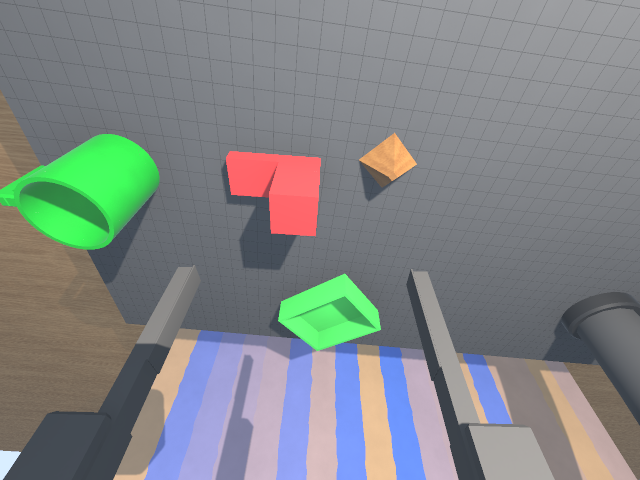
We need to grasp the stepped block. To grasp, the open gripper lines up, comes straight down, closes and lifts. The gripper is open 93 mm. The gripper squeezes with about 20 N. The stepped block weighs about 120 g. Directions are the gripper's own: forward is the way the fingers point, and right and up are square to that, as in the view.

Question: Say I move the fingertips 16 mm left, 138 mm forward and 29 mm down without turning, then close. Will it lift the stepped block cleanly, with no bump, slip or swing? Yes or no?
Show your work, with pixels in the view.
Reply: Open fingertips: (243, 179) and (350, 180)
Their height above the table: 39 mm
Way in: clear.
The fingers overlap it by 32 mm from their tips.
Width at the pads: 38 mm
Once gripped, the pads press on it head-on.
Weight: about 120 g
Center of mass: (287, 189), 20 mm horizontally from the middle of where it's gripped
The pads can hold that.
Answer: Yes
